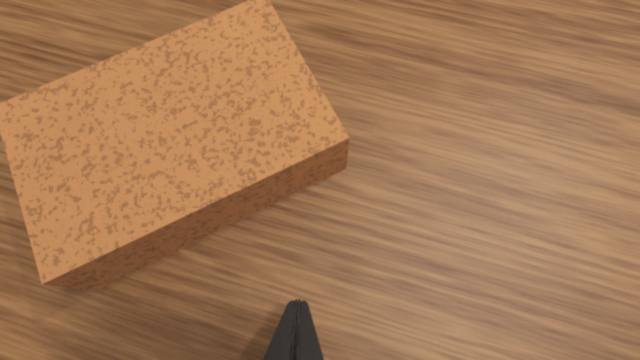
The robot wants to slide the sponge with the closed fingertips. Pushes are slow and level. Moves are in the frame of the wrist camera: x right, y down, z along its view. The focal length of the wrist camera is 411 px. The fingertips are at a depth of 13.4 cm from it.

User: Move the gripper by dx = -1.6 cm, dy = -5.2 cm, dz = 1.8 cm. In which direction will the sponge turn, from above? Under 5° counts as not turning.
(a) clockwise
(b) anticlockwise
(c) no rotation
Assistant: b
